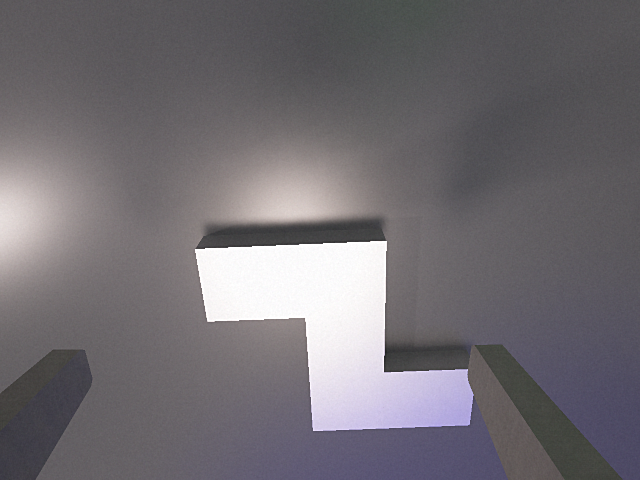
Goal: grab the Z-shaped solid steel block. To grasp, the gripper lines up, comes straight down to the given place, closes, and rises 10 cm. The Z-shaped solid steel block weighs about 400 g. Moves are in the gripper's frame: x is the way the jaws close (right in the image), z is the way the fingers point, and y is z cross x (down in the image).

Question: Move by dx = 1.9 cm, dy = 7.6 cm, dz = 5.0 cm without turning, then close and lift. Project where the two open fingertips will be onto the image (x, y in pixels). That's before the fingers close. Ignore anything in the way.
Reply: (230, 430) and (450, 428)

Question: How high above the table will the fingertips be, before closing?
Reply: 0.6 cm

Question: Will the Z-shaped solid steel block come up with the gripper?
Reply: No

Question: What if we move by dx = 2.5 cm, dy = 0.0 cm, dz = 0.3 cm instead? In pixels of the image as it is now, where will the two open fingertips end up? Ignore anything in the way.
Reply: (192, 356) and (564, 352)

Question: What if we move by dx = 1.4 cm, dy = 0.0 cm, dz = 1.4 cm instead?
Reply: (166, 329) and (503, 325)
